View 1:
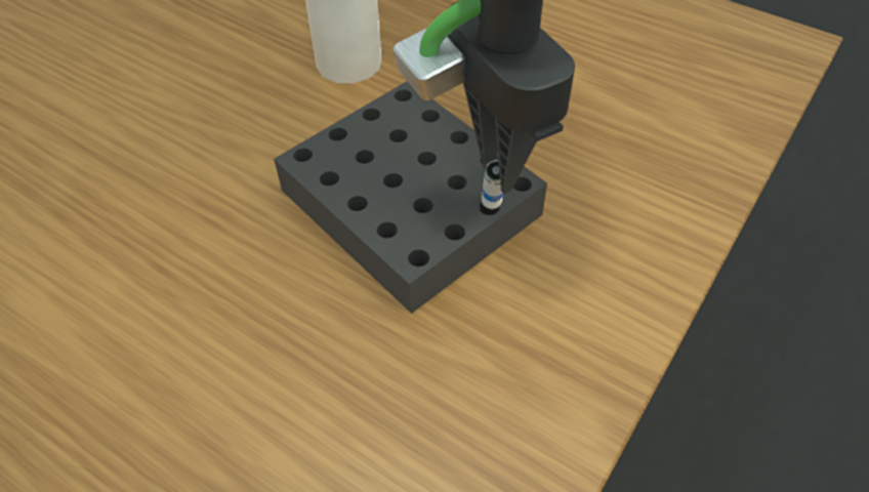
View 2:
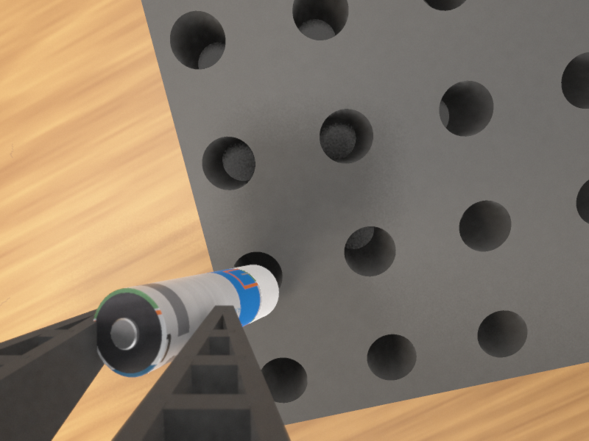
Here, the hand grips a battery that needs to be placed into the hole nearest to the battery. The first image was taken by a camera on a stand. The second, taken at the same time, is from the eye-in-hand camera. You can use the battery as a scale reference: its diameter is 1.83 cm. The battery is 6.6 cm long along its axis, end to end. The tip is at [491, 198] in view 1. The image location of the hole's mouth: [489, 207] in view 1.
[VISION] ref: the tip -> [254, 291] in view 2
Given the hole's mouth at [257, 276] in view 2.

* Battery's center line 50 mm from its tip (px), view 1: [495, 177]
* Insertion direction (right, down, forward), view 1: [0.01, 0.62, 0.79]
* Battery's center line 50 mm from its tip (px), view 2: [169, 318]
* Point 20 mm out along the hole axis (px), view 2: [251, 294]
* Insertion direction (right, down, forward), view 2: [0.00, -0.16, 0.99]
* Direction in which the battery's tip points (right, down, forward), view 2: [0.31, 0.02, 0.95]
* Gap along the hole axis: 10.5 mm
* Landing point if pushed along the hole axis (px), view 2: [256, 282]
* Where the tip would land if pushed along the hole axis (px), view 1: [491, 206]
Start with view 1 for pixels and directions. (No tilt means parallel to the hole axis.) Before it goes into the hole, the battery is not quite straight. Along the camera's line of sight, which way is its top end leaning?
Toward the camera
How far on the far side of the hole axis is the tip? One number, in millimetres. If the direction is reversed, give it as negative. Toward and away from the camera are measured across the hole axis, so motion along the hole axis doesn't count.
1.2
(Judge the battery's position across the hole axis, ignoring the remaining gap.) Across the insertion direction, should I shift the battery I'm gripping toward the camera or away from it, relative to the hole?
I should shift it toward the camera.
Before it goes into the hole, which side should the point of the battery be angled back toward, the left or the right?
It should be angled back toward the right.
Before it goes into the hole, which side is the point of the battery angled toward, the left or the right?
It's angled toward the left.
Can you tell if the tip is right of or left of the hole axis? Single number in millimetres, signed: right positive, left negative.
1.8
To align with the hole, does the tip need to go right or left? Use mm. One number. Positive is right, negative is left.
-1.8
